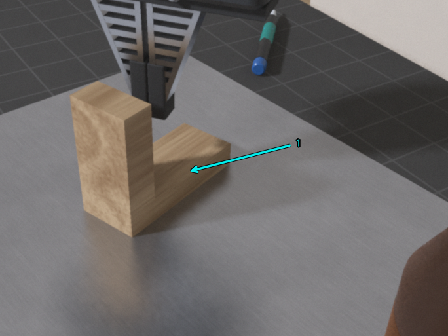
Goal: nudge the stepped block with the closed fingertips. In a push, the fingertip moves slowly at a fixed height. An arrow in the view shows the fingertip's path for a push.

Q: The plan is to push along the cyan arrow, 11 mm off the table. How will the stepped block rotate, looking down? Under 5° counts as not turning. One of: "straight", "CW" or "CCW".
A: CCW
